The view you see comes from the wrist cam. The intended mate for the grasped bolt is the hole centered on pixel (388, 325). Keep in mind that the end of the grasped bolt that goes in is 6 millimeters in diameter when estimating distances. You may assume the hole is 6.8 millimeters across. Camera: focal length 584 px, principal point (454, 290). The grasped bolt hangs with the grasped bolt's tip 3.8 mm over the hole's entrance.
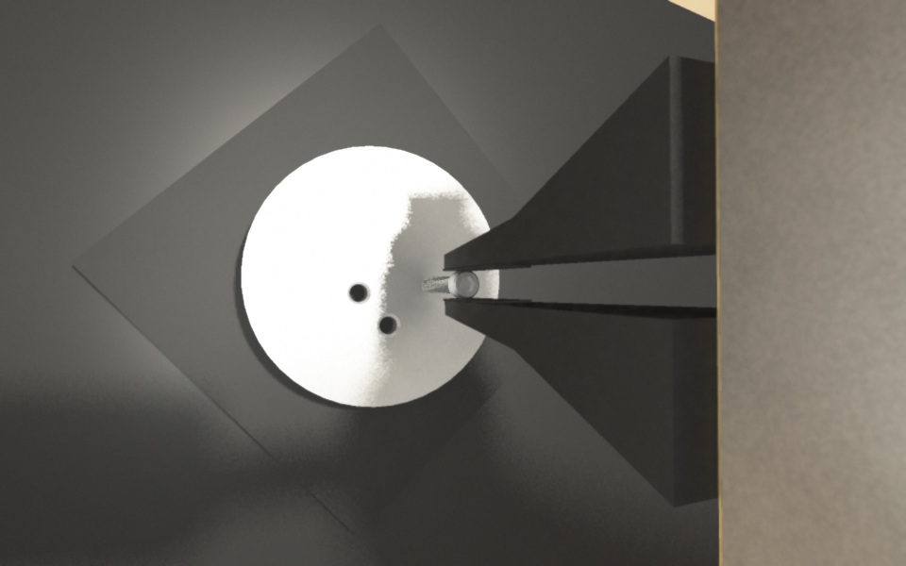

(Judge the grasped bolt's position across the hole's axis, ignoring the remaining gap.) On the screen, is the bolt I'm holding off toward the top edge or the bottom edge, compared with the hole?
top

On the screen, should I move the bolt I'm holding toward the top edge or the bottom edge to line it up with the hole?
bottom

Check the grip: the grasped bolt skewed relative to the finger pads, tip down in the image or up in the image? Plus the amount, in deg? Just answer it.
0°

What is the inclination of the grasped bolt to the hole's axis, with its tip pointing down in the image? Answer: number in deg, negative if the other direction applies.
0

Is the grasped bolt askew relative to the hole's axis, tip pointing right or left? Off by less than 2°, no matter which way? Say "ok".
left

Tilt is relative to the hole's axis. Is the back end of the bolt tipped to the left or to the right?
right

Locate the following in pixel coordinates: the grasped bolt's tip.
(428, 285)

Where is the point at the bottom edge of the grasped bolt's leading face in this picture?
(428, 292)

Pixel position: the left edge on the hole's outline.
(379, 325)

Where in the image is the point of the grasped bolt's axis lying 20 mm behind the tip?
(449, 284)

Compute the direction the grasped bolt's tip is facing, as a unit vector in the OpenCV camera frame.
[-0.40, 0.00, 0.92]

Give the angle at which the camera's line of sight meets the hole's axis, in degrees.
13

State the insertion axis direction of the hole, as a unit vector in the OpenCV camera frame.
[-0.33, 0.00, 0.94]

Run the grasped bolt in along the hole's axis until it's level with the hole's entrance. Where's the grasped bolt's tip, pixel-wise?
(426, 285)

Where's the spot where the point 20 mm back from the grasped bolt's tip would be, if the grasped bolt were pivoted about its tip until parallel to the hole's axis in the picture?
(445, 284)
